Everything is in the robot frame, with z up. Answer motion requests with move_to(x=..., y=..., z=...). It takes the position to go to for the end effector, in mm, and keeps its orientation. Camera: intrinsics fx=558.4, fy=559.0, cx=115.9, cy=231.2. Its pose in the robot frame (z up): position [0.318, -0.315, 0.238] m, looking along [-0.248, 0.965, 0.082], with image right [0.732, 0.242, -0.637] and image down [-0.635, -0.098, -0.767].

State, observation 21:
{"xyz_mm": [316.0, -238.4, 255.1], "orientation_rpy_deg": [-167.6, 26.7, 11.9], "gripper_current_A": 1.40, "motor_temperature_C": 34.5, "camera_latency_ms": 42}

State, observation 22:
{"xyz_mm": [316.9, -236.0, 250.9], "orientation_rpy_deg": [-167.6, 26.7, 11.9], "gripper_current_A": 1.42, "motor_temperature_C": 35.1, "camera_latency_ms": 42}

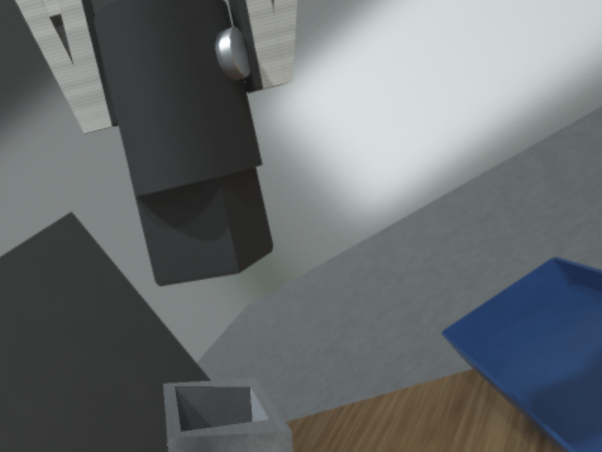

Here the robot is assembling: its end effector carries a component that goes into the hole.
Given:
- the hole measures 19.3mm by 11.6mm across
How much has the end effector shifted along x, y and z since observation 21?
[0.9, 2.4, -4.2]
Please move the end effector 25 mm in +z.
move_to(x=316.9, y=-236.0, z=275.9)
